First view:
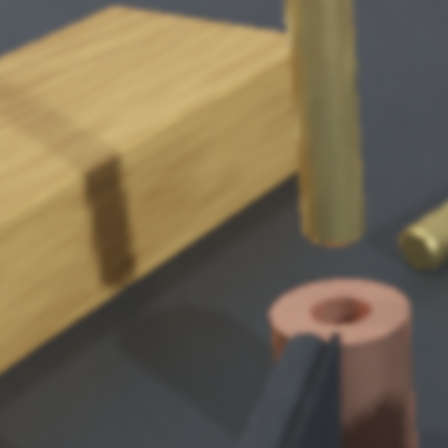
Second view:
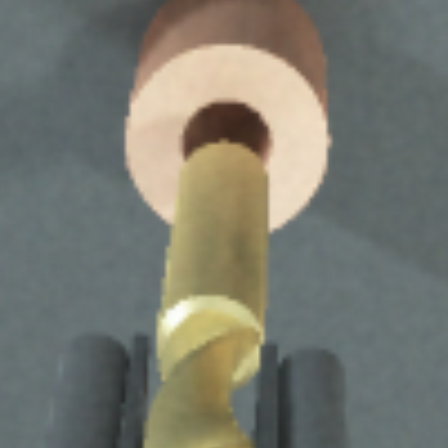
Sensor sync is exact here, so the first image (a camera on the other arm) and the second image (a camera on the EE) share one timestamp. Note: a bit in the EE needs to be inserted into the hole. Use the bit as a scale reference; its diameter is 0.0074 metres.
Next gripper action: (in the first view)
It's lined up and straight, so guide it straight in.
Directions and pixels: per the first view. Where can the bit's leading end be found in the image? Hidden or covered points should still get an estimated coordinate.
x=334, y=235
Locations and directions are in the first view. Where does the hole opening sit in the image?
x=340, y=311
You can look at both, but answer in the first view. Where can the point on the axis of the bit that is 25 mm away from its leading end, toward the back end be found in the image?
x=320, y=30
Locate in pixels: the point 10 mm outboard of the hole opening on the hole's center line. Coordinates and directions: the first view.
x=334, y=237
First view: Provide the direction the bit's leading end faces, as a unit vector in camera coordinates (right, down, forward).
[-0.01, 0.83, 0.55]
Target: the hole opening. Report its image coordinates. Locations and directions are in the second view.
x=226, y=144
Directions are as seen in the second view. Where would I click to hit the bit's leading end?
x=224, y=183
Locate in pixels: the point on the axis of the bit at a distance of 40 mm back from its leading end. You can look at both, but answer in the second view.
x=206, y=382
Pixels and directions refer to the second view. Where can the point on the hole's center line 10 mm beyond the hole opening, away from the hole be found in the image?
x=224, y=183
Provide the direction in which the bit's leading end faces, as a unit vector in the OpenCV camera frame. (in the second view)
[0.04, -0.45, 0.89]
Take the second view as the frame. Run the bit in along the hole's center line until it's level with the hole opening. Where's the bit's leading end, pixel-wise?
x=226, y=143
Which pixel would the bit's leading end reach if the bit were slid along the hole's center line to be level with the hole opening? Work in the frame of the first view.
x=340, y=311
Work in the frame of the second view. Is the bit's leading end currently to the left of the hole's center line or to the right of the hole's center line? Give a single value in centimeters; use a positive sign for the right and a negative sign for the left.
0.00
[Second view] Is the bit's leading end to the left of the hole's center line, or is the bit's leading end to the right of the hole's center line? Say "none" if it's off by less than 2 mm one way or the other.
none
